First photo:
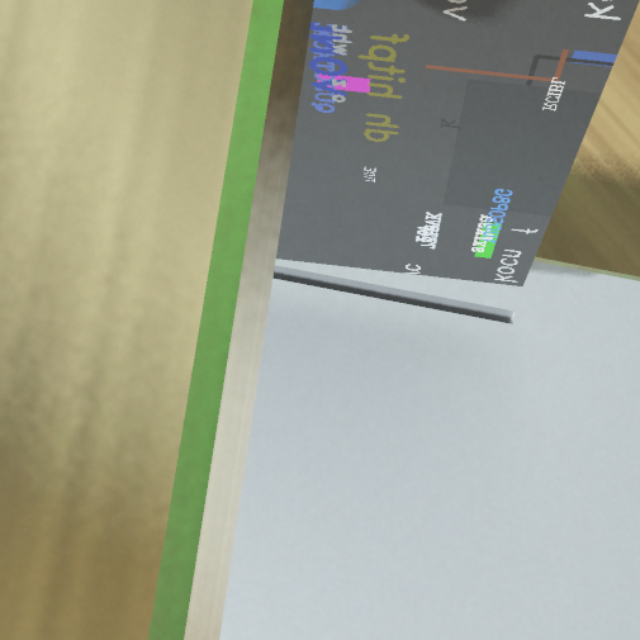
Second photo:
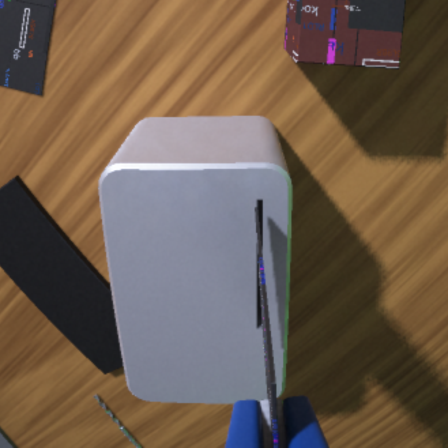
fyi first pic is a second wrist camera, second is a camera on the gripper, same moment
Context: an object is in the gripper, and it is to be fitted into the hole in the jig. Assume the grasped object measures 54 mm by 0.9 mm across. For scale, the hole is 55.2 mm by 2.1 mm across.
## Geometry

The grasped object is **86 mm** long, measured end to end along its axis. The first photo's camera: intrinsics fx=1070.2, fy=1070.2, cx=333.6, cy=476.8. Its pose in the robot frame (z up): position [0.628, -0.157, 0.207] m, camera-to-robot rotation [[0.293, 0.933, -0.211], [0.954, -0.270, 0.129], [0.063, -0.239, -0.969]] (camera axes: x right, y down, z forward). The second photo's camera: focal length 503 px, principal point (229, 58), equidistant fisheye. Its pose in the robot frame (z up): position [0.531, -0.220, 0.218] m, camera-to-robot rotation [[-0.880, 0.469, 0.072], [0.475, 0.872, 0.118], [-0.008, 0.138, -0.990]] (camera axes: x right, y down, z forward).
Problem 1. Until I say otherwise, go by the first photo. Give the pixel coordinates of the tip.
(328, 262)
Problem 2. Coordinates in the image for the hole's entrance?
(326, 281)
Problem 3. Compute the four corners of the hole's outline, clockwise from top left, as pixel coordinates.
(142, 239), (512, 310), (510, 323), (138, 252)
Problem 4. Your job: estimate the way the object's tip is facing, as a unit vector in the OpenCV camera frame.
[0.00, 0.25, 0.97]
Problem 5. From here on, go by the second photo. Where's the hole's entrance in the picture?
(259, 269)
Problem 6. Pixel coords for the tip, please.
(260, 278)
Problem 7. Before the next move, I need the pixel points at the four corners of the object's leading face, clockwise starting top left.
(254, 211), (257, 210), (265, 337), (262, 337)
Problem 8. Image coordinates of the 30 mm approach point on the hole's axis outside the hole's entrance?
(264, 320)
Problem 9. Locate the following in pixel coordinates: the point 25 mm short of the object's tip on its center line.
(264, 318)
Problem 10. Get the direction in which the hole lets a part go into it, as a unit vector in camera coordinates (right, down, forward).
[0.01, -0.14, 0.99]
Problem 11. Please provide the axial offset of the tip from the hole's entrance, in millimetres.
6.4 mm
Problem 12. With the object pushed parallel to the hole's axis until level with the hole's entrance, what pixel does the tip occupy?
(259, 269)
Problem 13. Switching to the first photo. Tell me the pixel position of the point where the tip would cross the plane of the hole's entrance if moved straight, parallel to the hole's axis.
(325, 281)
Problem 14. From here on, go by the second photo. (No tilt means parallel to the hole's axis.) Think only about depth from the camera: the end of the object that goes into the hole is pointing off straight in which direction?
Away from the camera
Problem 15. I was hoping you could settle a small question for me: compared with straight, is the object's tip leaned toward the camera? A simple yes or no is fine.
No
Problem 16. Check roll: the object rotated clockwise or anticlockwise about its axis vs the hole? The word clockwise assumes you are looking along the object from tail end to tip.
Anticlockwise
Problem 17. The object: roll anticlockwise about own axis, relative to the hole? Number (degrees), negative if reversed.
3
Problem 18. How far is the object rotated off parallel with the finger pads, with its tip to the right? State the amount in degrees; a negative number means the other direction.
0
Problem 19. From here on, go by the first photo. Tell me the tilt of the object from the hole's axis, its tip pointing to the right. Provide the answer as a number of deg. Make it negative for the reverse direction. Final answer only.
4
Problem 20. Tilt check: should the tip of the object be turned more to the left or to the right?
left
